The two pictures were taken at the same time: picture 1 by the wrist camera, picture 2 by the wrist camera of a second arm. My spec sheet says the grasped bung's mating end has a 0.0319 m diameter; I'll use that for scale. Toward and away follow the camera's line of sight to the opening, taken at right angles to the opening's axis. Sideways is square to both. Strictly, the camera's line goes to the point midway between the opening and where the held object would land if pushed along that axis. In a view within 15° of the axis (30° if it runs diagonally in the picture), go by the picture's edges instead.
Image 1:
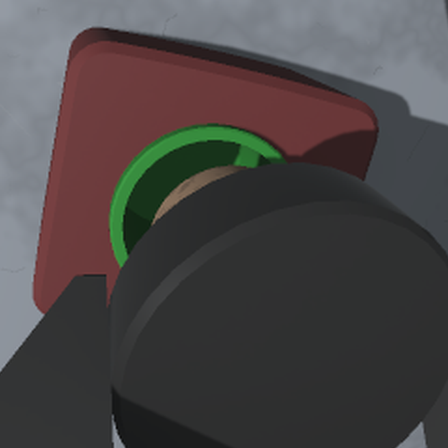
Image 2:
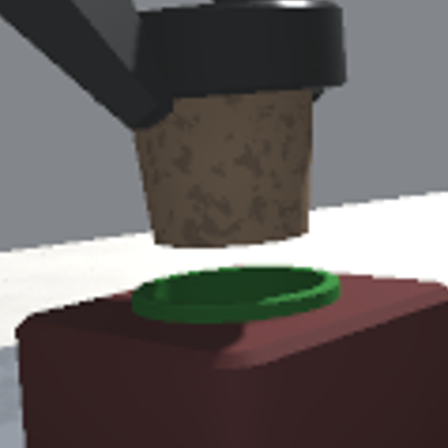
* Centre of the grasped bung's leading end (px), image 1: [227, 241]
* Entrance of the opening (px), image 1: [209, 225]
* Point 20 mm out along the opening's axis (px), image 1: [236, 276]
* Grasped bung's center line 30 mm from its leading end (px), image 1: [281, 341]
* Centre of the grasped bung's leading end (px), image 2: [230, 236]
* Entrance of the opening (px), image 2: [234, 283]
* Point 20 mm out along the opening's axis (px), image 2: [226, 172]
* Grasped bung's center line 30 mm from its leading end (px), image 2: [218, 67]
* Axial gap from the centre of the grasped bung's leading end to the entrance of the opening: 8.7 mm
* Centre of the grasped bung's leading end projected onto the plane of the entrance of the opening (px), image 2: [234, 284]
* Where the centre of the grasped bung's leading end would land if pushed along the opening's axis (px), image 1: [216, 221]

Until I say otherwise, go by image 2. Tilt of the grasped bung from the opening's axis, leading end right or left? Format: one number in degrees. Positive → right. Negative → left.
0

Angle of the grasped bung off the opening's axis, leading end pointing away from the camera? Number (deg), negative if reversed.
0

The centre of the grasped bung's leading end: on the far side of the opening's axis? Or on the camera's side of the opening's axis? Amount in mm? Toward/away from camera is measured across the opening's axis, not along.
Camera's side, 1.4 mm
